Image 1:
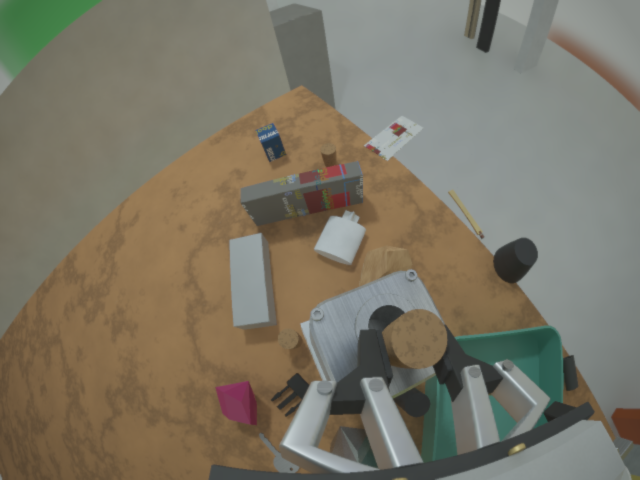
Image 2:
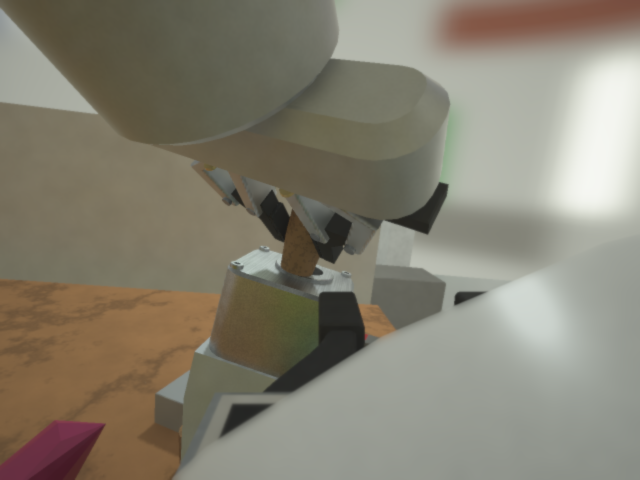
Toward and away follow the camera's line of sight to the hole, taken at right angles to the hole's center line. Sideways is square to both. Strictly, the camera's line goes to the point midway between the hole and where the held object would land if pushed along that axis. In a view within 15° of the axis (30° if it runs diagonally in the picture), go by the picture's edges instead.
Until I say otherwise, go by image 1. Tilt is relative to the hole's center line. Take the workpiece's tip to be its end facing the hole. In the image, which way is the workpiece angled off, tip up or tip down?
Tip up
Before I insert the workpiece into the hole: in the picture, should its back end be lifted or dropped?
Lifted
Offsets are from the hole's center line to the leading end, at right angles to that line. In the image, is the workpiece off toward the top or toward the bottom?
Bottom
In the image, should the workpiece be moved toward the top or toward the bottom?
Top
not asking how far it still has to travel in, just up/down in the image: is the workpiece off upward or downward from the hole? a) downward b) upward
a
